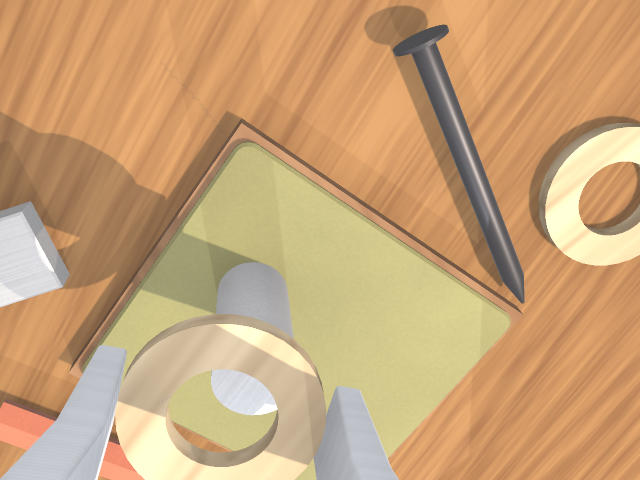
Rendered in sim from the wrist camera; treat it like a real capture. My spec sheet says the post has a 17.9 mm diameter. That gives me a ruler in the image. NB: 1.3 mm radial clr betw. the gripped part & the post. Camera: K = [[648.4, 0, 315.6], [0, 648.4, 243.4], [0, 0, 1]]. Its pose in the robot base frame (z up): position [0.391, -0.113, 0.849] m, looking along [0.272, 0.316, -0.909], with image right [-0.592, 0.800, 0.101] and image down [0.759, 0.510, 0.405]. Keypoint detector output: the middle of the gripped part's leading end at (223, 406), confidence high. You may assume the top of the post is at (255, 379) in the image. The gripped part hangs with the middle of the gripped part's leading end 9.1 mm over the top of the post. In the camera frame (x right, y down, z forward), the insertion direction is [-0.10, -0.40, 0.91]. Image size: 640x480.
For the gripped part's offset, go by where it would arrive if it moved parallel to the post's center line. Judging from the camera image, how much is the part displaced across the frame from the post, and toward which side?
6.1 mm toward the left
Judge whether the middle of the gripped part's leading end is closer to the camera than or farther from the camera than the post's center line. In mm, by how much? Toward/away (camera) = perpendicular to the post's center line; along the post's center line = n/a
closer, 0.7 mm
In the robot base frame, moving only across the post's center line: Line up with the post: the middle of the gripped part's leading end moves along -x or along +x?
-x
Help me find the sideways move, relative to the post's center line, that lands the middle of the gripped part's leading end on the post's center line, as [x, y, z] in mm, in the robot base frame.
[-2.8, 5.5, 0.0]
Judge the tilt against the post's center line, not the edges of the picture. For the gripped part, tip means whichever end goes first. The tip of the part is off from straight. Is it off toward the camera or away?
away
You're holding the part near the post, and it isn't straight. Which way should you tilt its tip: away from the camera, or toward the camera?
toward
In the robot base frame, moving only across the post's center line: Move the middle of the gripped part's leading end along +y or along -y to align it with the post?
+y
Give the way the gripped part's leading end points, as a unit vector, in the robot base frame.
[0.08, 0.08, -0.99]
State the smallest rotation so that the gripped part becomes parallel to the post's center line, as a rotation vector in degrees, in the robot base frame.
[-4, 5, 0]
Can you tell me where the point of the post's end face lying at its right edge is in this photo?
(298, 379)
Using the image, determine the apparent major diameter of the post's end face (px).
88 px
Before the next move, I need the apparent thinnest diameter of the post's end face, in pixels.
72 px
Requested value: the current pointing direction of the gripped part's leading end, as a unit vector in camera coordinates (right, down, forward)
[-0.09, -0.30, 0.95]
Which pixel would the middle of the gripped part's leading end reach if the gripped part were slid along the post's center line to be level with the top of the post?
(224, 377)
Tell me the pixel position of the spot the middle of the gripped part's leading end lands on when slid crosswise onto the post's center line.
(255, 408)
